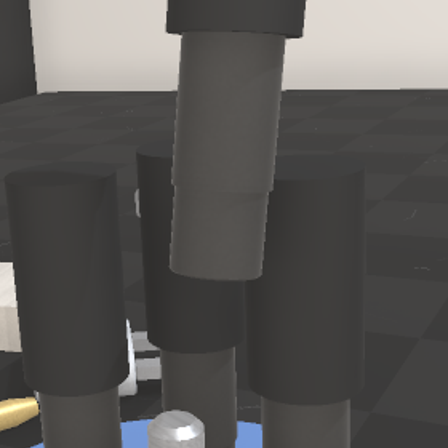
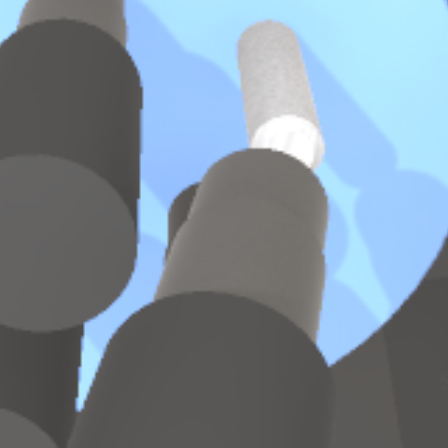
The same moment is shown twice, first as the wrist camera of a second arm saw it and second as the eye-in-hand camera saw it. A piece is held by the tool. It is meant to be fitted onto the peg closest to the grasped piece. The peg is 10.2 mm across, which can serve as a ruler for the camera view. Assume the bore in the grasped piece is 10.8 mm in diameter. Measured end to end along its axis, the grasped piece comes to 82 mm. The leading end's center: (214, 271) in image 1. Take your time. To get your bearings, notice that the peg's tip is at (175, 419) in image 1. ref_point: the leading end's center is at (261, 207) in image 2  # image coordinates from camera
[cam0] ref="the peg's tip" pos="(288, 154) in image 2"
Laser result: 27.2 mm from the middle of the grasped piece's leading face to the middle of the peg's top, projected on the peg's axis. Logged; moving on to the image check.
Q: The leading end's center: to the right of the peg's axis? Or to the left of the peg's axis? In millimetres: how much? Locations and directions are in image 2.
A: 4.3 mm left
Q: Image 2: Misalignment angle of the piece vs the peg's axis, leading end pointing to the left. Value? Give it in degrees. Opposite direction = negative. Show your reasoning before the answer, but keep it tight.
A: Leading end at (261, 207)
30 mm back along its center line: (228, 341)
If it were straight, that would be at (281, 348)
The difference has a component of 51.2 px to the left
At about 10.27 px/mm, that's 51.2 / 10.27 = 5.0 mm
Its back end leans asin(5.0 / 30) = 10° that way, so its leading end points to the right
Answer: -10
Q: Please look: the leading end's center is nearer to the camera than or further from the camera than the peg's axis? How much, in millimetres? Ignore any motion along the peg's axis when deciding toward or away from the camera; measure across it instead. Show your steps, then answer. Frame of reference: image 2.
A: Image 2: leading end at (261, 207), peg at (288, 154)
Image 1: leading end at (214, 271), peg at (175, 419)
Let g be the gap along the axis, d the offset away from image 2's camera, and s the offset to the right in image 2
s ≈ -4.3 mm
In image 2 it looks 5.5 mm out along the axis: 0.43 g + 0.9 d + 0.02 s = 5.5
In image 1 it looks 24.6 mm out along the axis: 0.89 g + 0.21 d - 0.4 s = 24.6
Solving: g = 27.3 mm, d = -6.8 mm
Answer: 6.8 mm nearer
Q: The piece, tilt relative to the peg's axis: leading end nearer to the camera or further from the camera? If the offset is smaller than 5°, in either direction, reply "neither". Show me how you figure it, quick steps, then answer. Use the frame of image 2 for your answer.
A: Leading end at (261, 207)
30 mm back along its center line: (228, 341)
If it were straight, that would be at (281, 348)
The difference has a component of 11.8 px nearer to the camera
At about 8.67 px/mm, that's 11.8 / 8.67 = 1.4 mm
Its back end leans asin(1.4 / 30) = 3° that way, so its leading end points further from the camera
Answer: neither
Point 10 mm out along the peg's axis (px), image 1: (172, 368)
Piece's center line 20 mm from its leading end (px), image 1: (224, 154)
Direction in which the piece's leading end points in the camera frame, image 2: [0.24, -0.40, 0.88]
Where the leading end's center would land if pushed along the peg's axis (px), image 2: (248, 114)
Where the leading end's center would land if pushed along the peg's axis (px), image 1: (220, 416)
